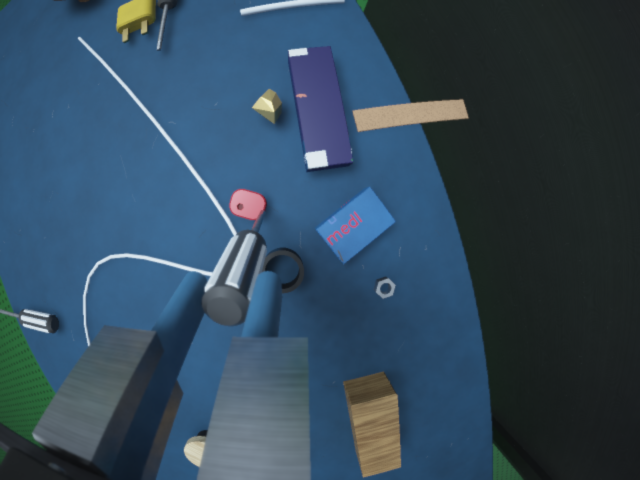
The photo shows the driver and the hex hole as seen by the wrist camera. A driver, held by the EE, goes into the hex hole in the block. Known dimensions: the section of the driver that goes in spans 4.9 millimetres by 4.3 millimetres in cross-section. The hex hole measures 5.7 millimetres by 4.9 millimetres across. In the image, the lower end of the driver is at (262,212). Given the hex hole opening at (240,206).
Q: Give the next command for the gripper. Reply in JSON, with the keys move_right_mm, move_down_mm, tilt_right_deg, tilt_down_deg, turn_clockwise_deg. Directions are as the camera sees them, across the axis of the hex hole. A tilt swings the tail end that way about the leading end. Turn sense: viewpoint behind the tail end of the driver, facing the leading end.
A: {"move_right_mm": -18.4, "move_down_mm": -4.9, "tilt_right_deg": 2, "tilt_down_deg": -18, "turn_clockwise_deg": 18}
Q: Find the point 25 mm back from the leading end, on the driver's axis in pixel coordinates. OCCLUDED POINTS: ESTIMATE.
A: (257,224)
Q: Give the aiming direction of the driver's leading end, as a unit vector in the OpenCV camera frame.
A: [-0.02, -0.41, 0.91]
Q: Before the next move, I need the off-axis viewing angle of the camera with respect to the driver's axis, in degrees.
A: 20°
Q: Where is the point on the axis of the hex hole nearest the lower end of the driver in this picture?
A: (239,206)
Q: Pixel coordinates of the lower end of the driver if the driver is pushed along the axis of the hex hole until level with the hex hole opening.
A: (263,212)
